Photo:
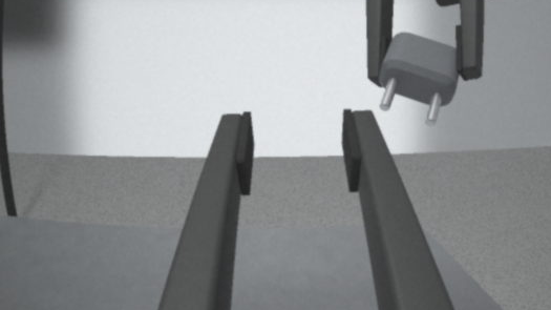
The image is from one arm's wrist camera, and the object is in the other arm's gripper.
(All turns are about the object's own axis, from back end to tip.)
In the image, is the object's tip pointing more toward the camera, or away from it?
Toward

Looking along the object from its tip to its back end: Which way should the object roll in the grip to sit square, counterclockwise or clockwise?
Counterclockwise
